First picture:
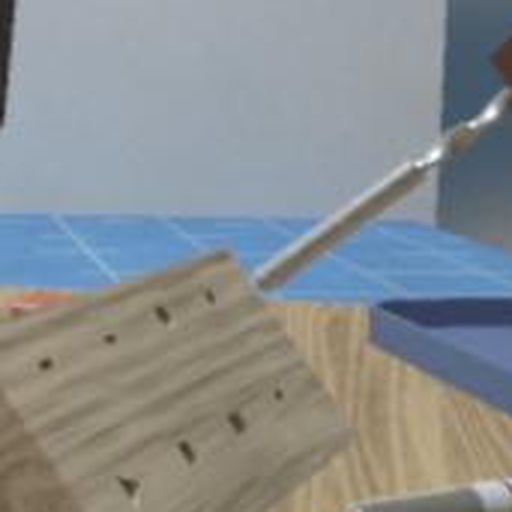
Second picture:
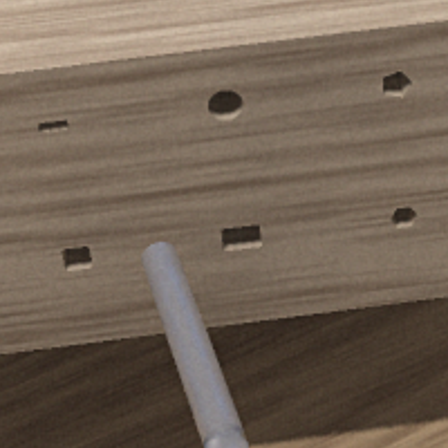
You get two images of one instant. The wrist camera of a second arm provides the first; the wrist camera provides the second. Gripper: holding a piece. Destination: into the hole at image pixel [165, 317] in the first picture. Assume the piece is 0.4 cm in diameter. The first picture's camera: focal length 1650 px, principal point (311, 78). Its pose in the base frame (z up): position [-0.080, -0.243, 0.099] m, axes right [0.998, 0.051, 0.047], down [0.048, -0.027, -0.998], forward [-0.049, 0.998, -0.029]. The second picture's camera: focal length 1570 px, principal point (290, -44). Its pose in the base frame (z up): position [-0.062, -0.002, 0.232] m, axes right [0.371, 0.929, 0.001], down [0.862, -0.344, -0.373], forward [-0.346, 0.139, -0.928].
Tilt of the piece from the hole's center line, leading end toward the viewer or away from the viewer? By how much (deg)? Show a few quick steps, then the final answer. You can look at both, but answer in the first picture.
If it were straight, the piece would be seen about 70° from end-on
It's seen about 81° from end-on
Its rear end leans 81 - 70 = 11° away from the viewer, so its leading end points toward the viewer
Final answer: toward, 11°

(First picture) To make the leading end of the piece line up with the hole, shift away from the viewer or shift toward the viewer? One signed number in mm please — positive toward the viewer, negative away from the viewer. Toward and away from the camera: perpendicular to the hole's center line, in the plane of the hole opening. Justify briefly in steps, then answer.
The first picture: leading end at (258, 284), hole at (165, 317)
The second picture: leading end at (158, 254), hole at (225, 105)
Let g be the gap along the axis, d the offset away from the first picture's camera, and s the offset downward in the first picture
s ≈ 4.8 mm
In the first picture it looks 13.6 mm out along the axis: 0.92 g + 0.39 d = 13.6
In the second picture it looks -9.0 mm across the axis (right is positive): 0.99 d + 0.12 s = -9.0
Solving: g = 18.9 mm, d = -9.7 mm
Final answer: -9.7
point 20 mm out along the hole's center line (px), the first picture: (260, 241)
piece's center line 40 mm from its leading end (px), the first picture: (479, 124)
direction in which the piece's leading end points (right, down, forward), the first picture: [-0.81, 0.59, 0.06]
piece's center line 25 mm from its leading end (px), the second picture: (214, 412)
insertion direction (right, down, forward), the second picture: [-0.10, -0.46, 0.88]
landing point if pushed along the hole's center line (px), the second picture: (155, 155)
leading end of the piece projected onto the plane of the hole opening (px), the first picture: (163, 358)

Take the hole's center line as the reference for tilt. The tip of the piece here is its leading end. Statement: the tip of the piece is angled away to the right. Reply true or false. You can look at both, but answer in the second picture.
false

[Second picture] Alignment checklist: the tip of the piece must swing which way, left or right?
right
